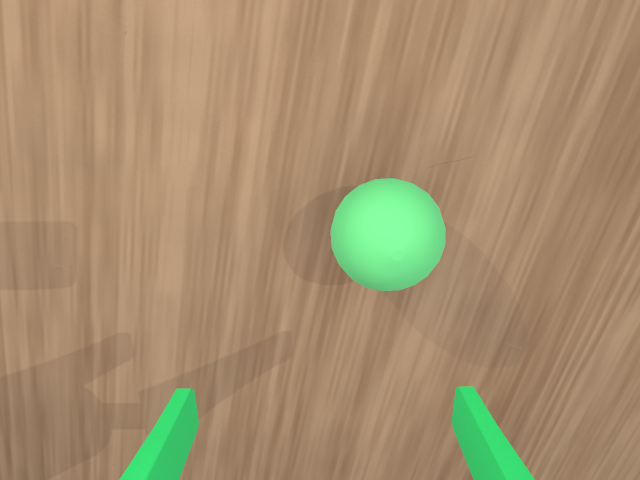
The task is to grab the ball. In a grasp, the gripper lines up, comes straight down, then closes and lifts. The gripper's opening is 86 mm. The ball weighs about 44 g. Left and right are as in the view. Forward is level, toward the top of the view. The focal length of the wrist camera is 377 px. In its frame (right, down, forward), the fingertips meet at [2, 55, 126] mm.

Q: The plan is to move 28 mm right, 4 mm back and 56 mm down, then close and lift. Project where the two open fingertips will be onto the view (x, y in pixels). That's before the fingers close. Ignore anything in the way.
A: [292, 327] and [472, 326]

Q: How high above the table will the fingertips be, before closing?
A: 34 mm

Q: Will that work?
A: No.
